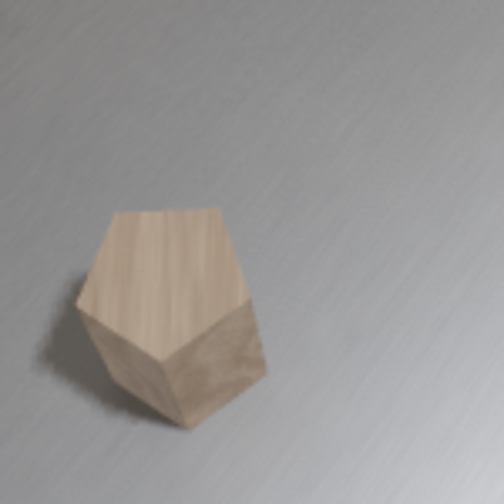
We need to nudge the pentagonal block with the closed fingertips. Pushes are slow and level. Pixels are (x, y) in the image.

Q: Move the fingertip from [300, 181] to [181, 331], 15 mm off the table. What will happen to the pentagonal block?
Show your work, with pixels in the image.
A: In the image, it goes mostly down.
The center of mass is at [179, 317]. Projected to the push's height, it's at [183, 329].
The push's line passes through the center of mass.
Pushing down, through the center of mass, slides it with almost no turn.
Answer: It slides along with almost no turn.
